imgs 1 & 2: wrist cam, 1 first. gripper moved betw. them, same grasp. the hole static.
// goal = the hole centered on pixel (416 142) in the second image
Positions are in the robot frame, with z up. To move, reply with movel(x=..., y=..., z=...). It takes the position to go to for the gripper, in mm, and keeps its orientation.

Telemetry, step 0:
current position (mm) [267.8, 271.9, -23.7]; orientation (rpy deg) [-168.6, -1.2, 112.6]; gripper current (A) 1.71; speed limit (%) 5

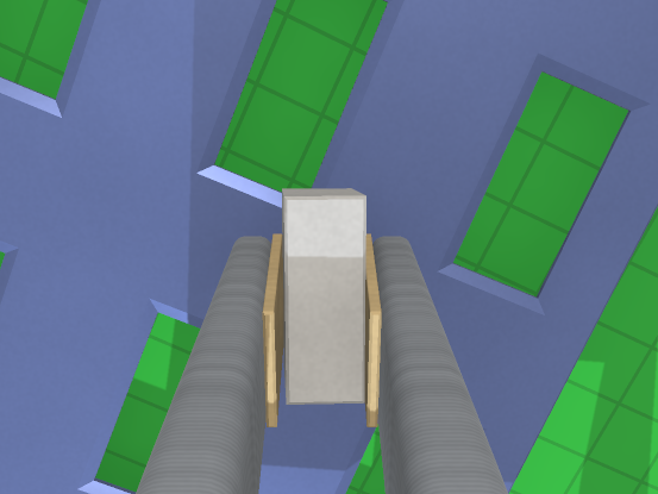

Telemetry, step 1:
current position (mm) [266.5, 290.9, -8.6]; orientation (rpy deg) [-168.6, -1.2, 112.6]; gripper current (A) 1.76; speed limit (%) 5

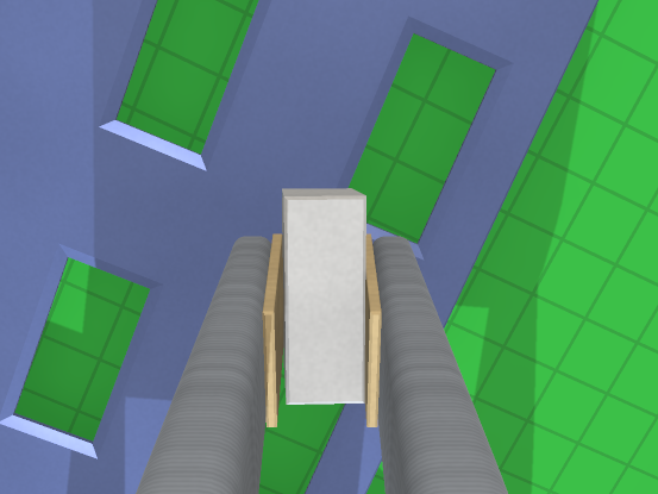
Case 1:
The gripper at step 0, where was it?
[267.8, 271.9, -23.7]
